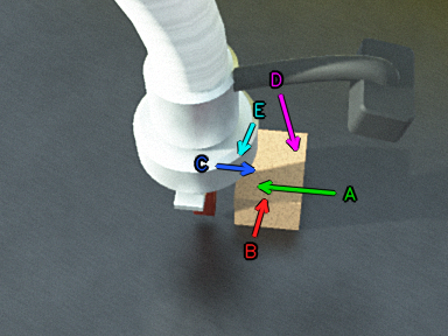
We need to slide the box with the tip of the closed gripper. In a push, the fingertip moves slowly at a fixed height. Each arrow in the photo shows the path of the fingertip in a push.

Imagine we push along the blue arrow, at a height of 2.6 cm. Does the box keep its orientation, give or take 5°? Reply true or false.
true
